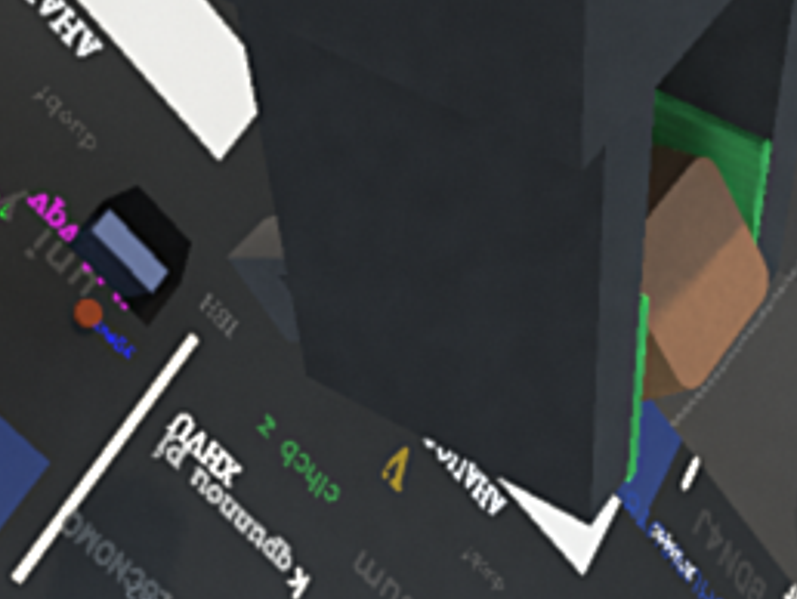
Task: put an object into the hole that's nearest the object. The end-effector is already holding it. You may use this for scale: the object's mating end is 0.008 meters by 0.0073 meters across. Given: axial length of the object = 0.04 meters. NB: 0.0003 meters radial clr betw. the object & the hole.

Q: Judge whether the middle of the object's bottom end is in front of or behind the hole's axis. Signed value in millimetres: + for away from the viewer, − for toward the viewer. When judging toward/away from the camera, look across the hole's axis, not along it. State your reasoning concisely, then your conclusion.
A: Tip at [287, 267], hole at [137, 249]
Gap along the axis ≈ 9.6 mm
Pushed straight in, it lands at [207, 285]
Its miss has a component of 57.6 px away from the viewer
Scale that way ≈ 10.98 px/mm
Offset = 57.6 / 10.98 = 5.2 mm
=> 5.2
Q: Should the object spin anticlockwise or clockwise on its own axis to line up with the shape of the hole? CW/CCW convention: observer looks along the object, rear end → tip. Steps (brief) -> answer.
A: Across its tip, its midline runs from [257, 225] to [315, 308]
Matched to the hole, that would run from [254, 228] to [318, 306]
So it's rolled about 4° clockwise
=> Anticlockwise
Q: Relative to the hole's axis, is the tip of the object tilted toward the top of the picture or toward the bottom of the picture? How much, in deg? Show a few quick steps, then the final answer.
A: Tip at [287, 267]
30 mm back along its center line: [581, 271]
If it were straight, that would be at [591, 199]
The difference has a component of 66.7 px toward the bottom of the picture
At about 15.89 px/mm, that's 66.7 / 15.89 = 4.2 mm
Its rear end leans asin(4.2 / 30) = 8° that way, so its tip points toward the top of the picture
=> 8° up
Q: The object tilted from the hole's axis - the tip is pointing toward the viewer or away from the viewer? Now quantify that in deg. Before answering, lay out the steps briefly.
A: If it were straight, the object would be seen about 40° from end-on
It's seen about 37° from end-on
Its rear end leans 40 - 37 = 3° toward the viewer, so its tip points away from the viewer
=> 3° away
